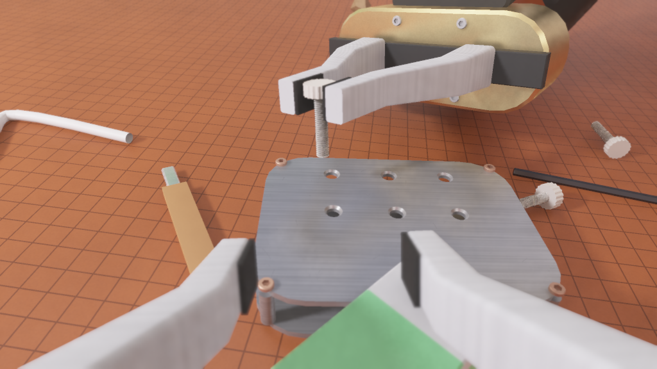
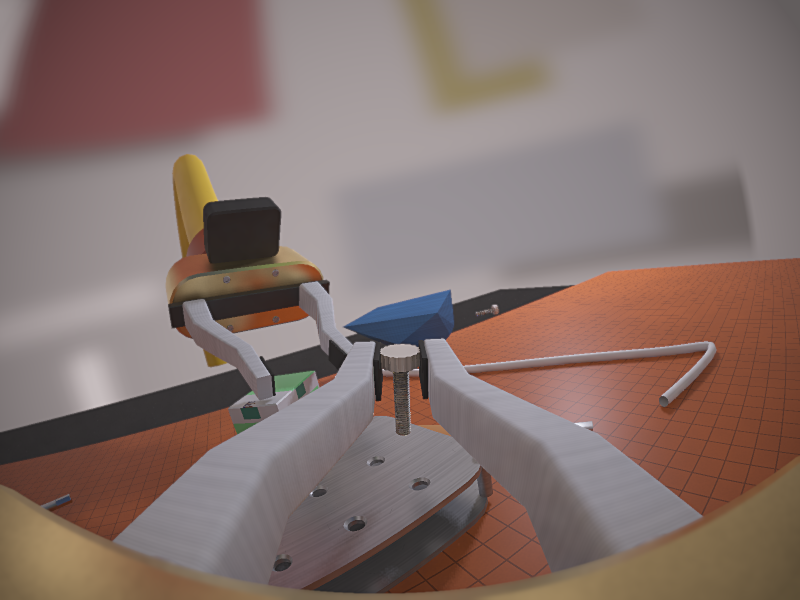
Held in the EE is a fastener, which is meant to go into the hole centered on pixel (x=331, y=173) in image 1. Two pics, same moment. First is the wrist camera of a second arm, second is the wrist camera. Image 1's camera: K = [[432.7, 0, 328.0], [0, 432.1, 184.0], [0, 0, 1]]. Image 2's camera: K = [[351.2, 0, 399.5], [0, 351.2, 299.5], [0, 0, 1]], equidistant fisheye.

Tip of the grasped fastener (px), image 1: (322, 155)
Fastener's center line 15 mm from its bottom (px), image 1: (321, 118)
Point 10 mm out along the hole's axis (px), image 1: (333, 154)
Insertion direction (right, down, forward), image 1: [-0.05, 0.80, 0.60]
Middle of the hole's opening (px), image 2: (419, 483)
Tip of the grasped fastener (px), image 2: (403, 432)
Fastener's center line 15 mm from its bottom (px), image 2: (401, 390)
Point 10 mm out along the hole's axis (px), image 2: (413, 458)
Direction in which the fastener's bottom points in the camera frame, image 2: [0.04, 0.98, 0.20]
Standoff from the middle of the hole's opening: 15 mm
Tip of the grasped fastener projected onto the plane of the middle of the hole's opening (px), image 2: (412, 468)
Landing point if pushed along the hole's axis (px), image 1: (321, 185)
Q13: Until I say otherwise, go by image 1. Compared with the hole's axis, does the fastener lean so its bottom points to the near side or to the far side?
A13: Near side
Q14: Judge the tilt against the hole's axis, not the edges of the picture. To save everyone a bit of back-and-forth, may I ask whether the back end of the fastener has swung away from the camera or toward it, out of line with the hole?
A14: Away
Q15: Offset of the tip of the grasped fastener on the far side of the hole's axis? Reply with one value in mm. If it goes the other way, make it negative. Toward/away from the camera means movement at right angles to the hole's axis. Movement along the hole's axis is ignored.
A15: -9
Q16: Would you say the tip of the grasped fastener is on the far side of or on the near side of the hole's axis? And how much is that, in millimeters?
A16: 9 mm to the near side
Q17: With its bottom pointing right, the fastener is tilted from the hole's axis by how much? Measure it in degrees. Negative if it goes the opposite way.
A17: 5
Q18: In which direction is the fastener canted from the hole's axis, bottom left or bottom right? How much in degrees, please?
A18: 5° right
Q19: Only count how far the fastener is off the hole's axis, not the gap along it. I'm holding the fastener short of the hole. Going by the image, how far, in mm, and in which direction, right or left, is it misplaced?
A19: 4 mm, left
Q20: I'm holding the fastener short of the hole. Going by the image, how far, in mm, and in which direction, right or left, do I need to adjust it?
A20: 4 mm, right
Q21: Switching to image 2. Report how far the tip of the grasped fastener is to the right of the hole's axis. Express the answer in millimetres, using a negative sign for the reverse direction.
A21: -1
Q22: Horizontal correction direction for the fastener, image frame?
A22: right
